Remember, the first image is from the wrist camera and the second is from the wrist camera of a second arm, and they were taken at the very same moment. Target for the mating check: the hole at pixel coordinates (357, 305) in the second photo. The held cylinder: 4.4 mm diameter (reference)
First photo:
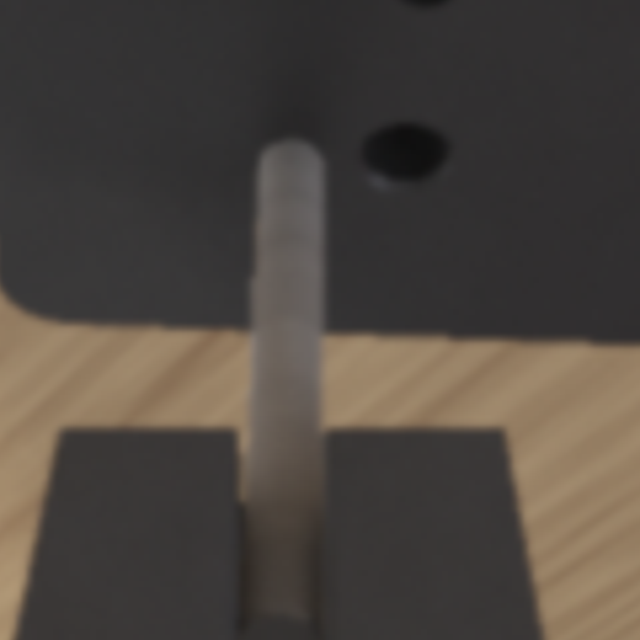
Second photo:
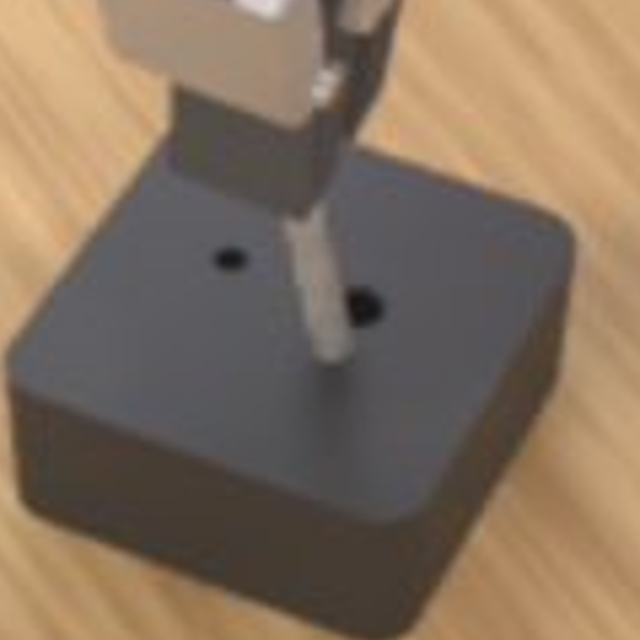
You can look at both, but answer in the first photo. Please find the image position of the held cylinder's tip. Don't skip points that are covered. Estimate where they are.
x=291, y=166

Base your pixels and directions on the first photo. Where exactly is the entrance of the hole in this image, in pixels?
x=405, y=158

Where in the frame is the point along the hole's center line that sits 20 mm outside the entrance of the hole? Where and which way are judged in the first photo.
x=417, y=406

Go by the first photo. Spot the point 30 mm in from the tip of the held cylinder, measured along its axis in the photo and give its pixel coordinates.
x=284, y=490

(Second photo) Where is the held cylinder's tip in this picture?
x=333, y=348

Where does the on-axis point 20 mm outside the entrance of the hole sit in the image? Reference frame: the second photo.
x=364, y=177

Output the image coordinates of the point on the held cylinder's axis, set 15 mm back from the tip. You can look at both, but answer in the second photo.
x=310, y=247

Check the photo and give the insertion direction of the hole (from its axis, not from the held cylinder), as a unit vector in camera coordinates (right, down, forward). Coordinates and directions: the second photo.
[-0.05, 0.56, 0.83]

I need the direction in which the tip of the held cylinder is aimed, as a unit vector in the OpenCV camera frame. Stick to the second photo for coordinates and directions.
[0.15, 0.61, 0.78]

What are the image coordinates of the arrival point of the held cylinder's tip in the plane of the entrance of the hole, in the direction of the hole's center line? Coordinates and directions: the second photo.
x=333, y=352

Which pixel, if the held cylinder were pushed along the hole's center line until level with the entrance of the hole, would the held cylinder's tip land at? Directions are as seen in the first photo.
x=291, y=159

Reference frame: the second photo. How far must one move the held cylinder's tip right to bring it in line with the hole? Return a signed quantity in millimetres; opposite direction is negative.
3

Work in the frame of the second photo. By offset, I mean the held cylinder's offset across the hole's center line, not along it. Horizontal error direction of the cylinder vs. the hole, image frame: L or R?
L

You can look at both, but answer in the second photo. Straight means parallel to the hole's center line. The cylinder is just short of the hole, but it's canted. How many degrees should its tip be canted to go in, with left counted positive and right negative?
+11.7°

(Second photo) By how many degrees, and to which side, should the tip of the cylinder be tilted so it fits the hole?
11.7° to the left

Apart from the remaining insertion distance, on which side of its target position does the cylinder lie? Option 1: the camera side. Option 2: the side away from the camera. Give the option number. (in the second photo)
1

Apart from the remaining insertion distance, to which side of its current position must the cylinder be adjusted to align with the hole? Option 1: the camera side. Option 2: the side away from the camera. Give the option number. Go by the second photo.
2

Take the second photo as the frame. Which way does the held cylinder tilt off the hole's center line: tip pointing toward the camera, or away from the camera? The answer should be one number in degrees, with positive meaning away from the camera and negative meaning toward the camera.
-4.3

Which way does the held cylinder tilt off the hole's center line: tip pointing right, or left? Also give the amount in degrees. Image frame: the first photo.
left, 0.2 degrees
